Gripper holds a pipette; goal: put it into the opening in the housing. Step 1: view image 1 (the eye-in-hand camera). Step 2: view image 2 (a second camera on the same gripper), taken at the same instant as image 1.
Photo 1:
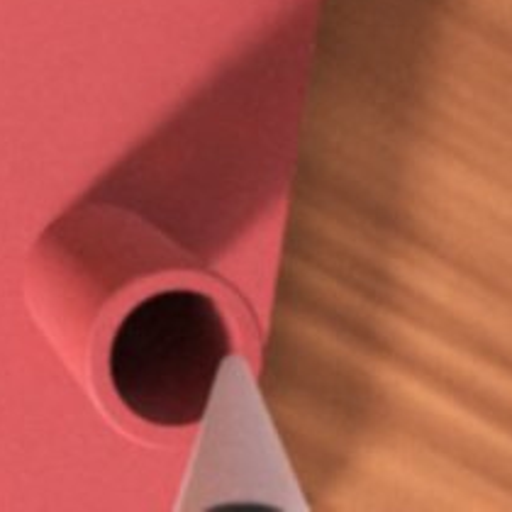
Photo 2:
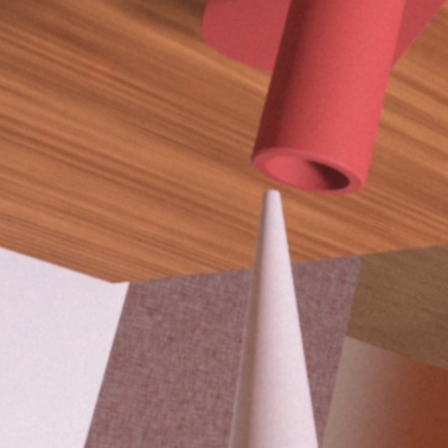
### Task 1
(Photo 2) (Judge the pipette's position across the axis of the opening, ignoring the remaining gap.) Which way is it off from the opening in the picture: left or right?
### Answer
Left
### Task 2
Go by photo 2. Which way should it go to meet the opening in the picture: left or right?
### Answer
Right
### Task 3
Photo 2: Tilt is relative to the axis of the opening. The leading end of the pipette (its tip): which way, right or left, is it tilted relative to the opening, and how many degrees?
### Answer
Left, 13°
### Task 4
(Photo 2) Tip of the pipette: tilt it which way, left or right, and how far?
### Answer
13° to the right
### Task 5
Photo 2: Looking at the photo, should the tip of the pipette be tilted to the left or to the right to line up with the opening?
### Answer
To the right.
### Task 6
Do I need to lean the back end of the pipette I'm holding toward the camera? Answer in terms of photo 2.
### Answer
No.
